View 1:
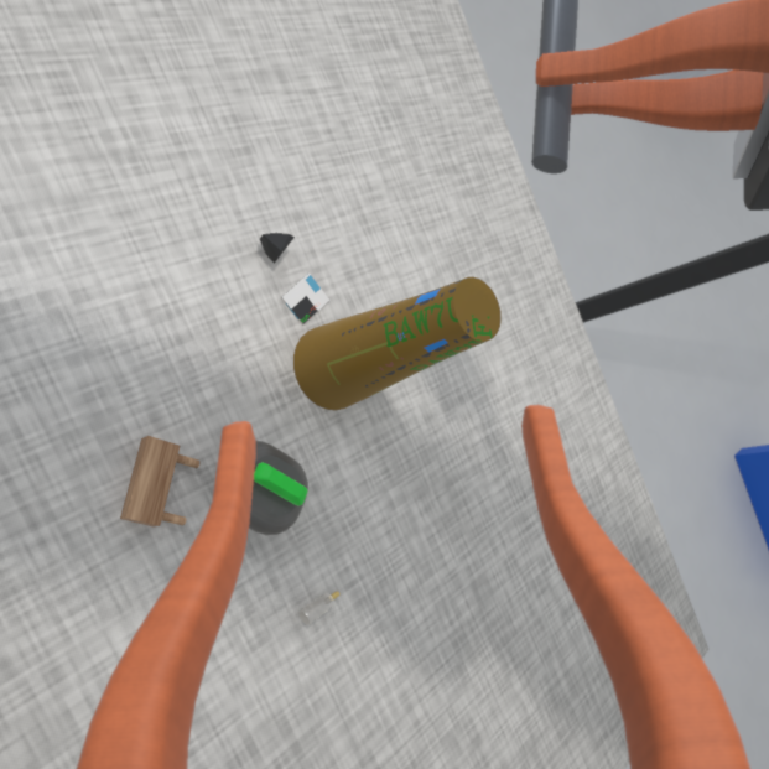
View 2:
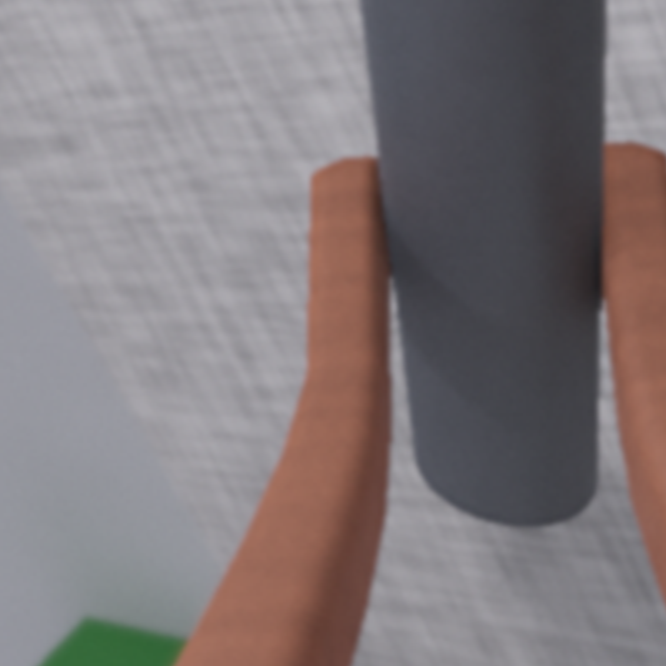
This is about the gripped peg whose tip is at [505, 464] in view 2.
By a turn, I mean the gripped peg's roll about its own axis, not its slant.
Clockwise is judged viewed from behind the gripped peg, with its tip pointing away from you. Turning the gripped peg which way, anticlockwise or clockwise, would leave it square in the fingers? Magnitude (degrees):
anticlockwise, 26 degrees
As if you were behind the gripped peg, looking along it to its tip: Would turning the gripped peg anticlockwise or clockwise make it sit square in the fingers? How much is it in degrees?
anticlockwise, 26 degrees
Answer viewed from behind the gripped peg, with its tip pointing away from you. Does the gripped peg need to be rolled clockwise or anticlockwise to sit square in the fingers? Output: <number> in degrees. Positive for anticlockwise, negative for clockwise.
+26
